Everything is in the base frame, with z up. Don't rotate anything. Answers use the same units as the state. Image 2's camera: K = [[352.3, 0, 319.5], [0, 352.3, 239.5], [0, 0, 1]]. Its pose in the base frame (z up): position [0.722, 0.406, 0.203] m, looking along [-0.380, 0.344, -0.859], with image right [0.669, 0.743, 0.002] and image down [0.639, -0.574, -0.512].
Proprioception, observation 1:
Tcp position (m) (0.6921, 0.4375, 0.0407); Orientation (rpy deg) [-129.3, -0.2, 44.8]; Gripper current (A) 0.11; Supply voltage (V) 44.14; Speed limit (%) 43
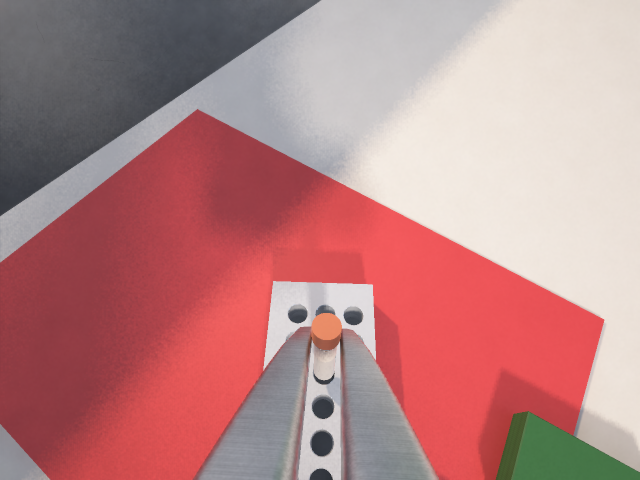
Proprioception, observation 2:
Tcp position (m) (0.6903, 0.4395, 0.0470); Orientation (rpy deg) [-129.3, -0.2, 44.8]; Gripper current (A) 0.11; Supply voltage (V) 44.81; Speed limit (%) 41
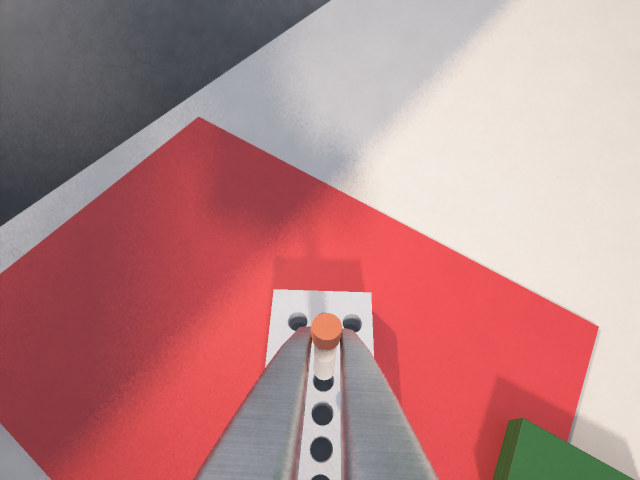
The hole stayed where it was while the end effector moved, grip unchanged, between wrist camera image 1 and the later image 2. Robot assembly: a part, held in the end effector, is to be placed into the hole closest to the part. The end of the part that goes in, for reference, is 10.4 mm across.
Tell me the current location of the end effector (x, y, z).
(0.6903, 0.4395, 0.0470)
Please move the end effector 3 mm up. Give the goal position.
(0.6903, 0.4395, 0.0500)
